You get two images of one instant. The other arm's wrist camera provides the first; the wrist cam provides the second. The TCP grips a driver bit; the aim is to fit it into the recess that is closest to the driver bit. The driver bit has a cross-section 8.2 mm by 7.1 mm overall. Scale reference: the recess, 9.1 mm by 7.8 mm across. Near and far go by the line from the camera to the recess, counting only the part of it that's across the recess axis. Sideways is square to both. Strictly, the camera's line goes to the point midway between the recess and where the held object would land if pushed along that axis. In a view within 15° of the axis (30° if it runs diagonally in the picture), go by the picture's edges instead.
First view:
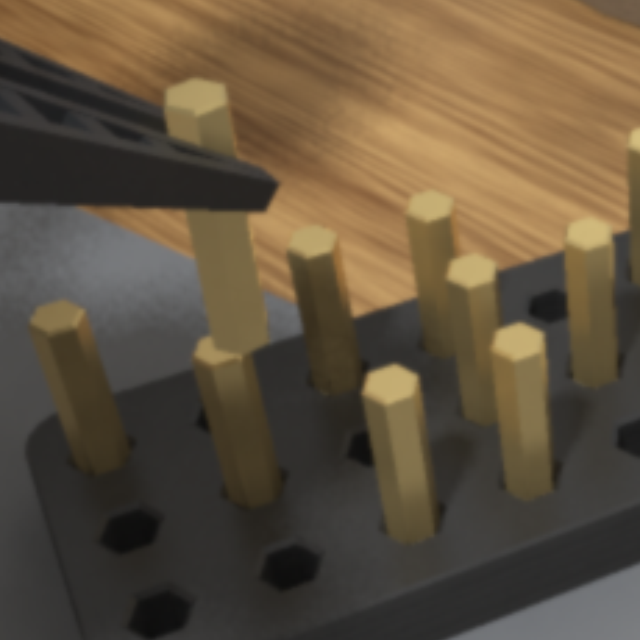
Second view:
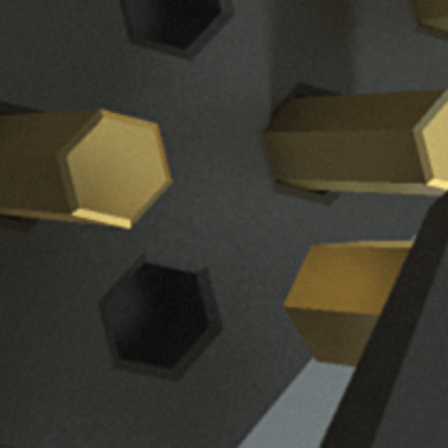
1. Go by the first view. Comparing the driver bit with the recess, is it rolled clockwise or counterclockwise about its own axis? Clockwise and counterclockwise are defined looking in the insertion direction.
counterclockwise

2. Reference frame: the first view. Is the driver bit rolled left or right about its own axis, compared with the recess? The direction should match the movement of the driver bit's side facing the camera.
right

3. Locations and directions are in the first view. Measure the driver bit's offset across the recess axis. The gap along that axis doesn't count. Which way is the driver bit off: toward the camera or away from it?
Away from the camera, 4.2 mm.

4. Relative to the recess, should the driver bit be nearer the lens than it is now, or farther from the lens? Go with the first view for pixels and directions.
Nearer

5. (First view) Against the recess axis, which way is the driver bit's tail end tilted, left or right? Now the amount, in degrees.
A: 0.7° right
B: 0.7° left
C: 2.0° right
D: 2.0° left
C
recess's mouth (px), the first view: (289, 563)
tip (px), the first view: (241, 338)
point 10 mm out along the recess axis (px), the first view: (277, 517)
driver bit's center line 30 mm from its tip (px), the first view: (205, 150)
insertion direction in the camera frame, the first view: [0.00, 0.74, 0.67]
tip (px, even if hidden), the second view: (340, 300)
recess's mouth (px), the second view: (161, 316)
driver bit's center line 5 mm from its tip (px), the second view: (374, 302)
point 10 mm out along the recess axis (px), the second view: (203, 325)
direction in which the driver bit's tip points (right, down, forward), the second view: [-0.51, 0.17, 0.84]
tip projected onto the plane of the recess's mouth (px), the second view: (141, 267)
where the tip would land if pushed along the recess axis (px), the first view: (291, 540)

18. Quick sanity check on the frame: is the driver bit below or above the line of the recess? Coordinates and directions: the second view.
Above

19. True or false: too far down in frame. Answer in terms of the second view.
False
